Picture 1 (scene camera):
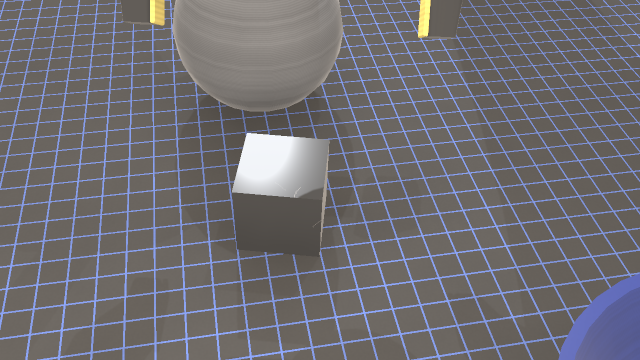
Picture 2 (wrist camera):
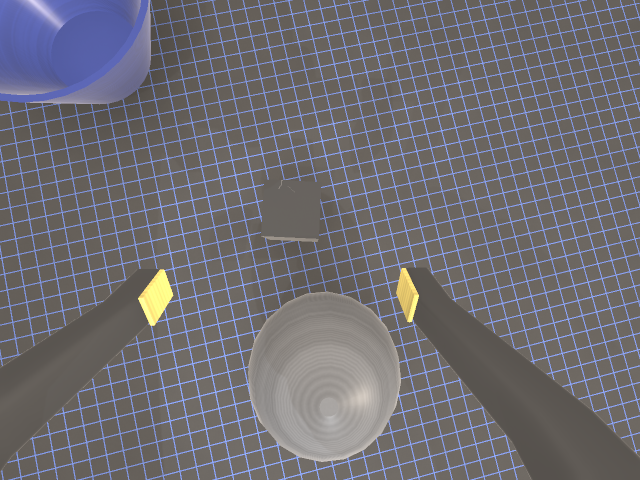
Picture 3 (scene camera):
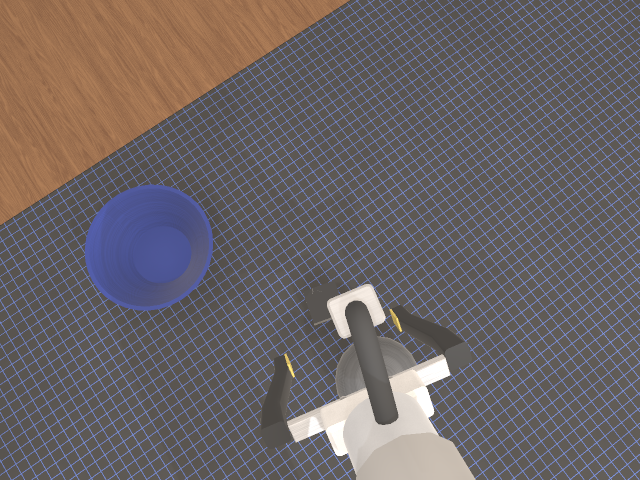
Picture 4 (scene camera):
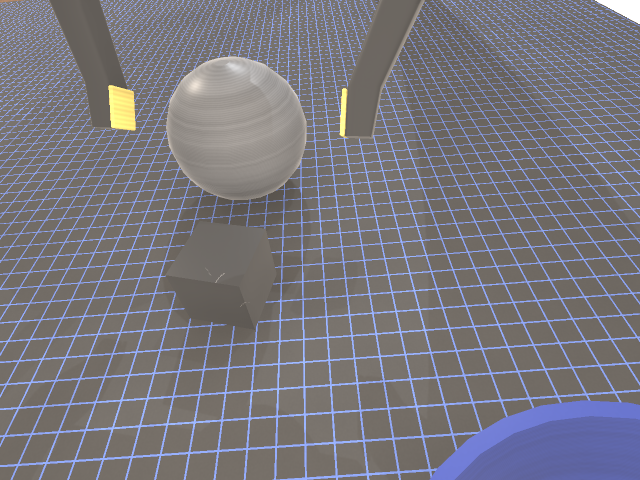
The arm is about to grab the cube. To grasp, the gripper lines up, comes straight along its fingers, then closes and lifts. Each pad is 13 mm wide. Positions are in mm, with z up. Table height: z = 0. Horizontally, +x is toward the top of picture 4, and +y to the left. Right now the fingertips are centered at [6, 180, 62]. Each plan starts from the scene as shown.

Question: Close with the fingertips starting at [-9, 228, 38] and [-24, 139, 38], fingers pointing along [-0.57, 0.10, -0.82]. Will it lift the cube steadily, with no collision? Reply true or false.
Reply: false

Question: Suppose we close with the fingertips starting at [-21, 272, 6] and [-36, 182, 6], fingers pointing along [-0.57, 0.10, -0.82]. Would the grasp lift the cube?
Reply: No.

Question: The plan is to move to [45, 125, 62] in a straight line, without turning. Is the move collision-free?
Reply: No

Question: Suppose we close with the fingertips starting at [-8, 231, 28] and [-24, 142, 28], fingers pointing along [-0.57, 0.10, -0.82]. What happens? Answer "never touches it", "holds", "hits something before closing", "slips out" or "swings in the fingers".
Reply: holds

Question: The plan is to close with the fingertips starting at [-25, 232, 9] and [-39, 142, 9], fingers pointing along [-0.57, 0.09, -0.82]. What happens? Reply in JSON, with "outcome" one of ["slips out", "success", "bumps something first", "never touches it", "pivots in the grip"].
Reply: {"outcome": "success"}

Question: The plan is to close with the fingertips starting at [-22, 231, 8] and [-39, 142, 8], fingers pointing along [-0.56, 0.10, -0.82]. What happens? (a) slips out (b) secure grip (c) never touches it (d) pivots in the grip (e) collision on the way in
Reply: b

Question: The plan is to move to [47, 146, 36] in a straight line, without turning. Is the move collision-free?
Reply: No
